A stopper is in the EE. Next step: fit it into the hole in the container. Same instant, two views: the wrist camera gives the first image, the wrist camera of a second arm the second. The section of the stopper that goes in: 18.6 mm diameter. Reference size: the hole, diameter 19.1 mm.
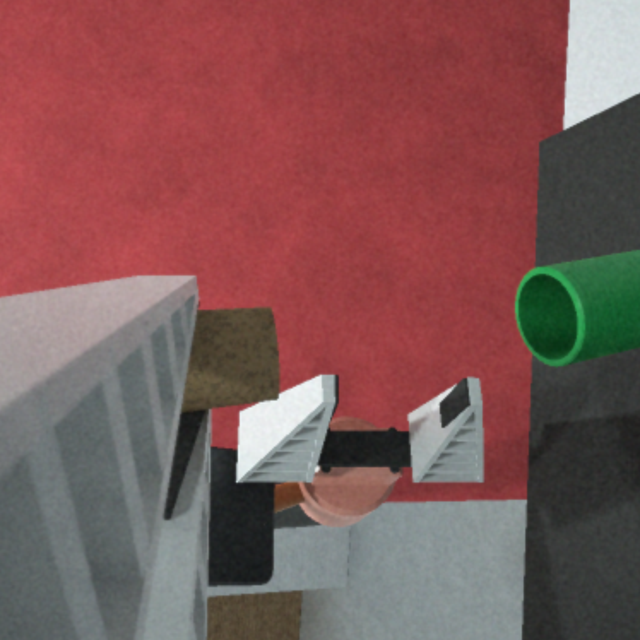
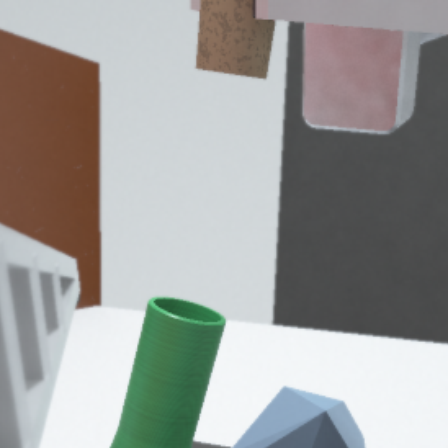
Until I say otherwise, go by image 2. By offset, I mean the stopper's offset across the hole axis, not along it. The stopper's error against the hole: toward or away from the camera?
Toward
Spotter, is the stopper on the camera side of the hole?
Yes
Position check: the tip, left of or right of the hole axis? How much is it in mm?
left, 4 mm
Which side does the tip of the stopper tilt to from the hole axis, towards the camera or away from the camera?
away
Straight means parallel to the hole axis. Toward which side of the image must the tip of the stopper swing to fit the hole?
Left
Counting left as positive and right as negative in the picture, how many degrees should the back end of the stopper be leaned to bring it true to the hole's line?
-8°
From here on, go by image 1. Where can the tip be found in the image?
[273, 353]
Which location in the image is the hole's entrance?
[546, 317]
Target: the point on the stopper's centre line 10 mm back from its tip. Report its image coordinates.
[219, 357]
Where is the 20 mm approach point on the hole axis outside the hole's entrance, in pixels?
[467, 333]
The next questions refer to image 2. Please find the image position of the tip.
[231, 73]
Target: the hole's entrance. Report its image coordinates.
[187, 309]
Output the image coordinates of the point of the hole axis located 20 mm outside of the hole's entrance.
[206, 238]
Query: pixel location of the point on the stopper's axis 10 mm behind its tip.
[236, 28]
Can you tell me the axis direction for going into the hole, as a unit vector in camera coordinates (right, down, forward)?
[-0.27, 0.91, 0.32]
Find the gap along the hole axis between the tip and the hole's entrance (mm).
61 mm
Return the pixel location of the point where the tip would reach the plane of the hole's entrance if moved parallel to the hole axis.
[172, 306]
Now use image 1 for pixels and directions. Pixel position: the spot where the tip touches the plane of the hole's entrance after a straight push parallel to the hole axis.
[535, 302]
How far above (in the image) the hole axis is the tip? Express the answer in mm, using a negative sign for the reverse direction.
4
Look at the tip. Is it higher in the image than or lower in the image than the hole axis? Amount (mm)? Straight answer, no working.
higher, 4 mm
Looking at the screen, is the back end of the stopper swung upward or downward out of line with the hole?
upward
